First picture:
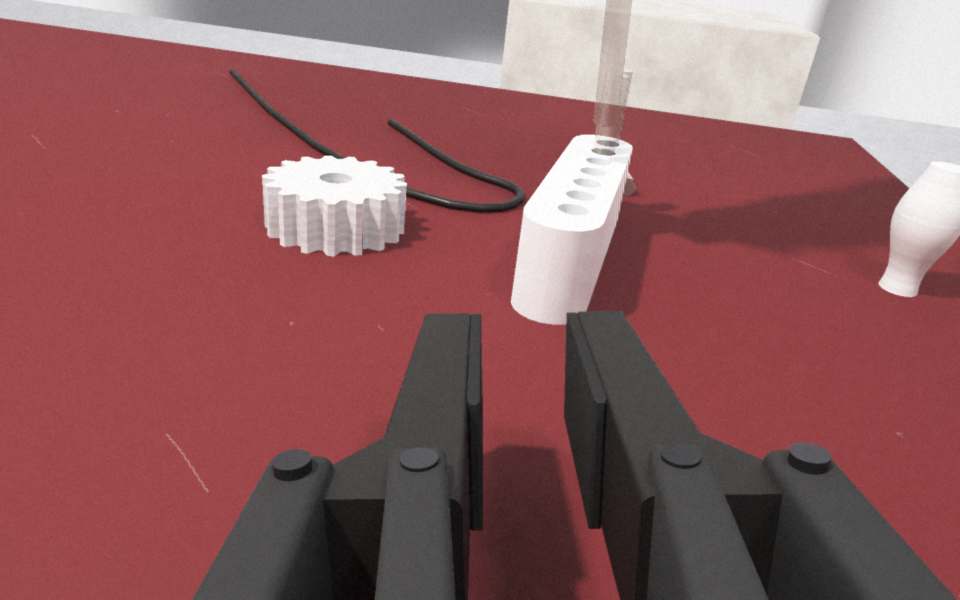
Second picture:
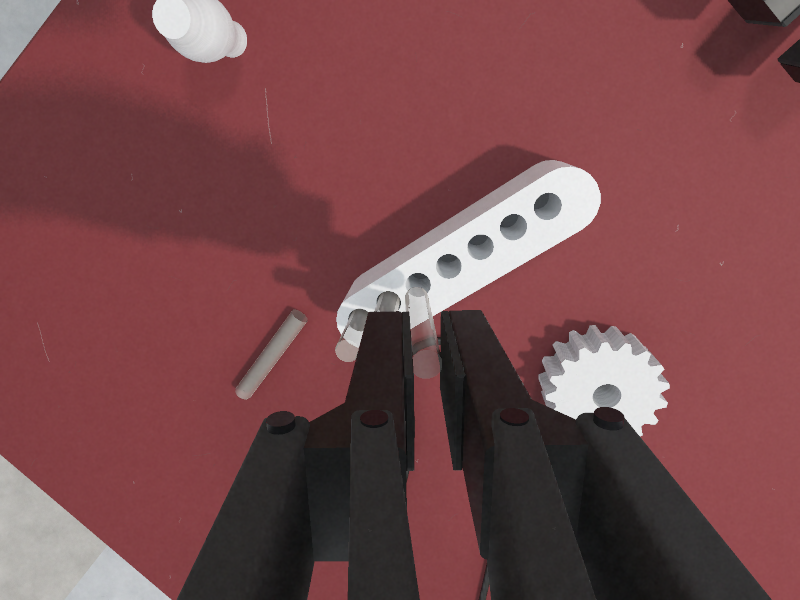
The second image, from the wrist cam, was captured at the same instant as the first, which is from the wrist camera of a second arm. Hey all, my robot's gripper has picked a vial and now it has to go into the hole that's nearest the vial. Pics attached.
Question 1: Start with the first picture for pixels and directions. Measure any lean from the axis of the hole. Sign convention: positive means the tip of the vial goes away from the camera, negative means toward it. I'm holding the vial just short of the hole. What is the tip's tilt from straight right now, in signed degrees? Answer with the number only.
4.3
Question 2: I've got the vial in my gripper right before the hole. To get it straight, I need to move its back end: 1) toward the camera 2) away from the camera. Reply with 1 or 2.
2
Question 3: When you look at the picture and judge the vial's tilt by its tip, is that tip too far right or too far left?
The tip is too far right.
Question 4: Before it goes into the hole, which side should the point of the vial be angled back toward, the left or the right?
It should be angled back toward the left.
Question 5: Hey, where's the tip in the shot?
(605, 123)
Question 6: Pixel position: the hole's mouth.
(598, 161)
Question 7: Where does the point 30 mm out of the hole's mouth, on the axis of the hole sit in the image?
(613, 78)
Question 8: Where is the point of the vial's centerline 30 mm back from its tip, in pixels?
(615, 36)
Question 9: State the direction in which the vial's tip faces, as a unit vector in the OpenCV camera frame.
[-0.02, 0.85, 0.53]
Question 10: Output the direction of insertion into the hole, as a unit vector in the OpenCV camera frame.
[-0.10, 0.87, 0.48]
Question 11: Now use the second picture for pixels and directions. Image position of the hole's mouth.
(418, 284)
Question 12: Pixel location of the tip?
(416, 297)
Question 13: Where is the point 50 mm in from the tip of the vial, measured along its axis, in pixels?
(425, 359)
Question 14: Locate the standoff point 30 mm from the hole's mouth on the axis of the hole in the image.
(413, 312)
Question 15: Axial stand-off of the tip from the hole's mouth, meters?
0.014 m
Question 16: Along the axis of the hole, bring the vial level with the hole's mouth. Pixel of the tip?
(418, 285)
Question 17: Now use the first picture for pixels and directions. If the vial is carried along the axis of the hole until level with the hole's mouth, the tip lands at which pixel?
(598, 161)
